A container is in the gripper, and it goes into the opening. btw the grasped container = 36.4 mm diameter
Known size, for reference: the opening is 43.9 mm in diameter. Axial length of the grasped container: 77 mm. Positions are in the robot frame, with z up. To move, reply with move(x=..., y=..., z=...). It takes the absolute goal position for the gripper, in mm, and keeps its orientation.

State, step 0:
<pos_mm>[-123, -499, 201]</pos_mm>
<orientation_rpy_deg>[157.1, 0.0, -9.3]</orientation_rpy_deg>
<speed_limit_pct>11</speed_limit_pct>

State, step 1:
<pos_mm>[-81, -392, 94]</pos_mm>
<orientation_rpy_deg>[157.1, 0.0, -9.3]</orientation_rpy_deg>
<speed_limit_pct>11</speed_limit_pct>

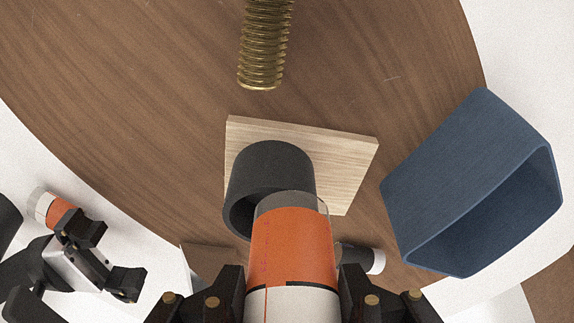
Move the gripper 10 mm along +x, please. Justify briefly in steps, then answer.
Now at [-81, -392, 94]
Move by [10, 0, 0]
x: -81 + 10 = -71
y: -392 + 0 = -392
z: 94 + 0 = 94
=> move(x=-71, y=-392, z=94)
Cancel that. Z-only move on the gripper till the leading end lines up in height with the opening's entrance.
move(x=-81, y=-392, z=92)
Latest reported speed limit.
11%
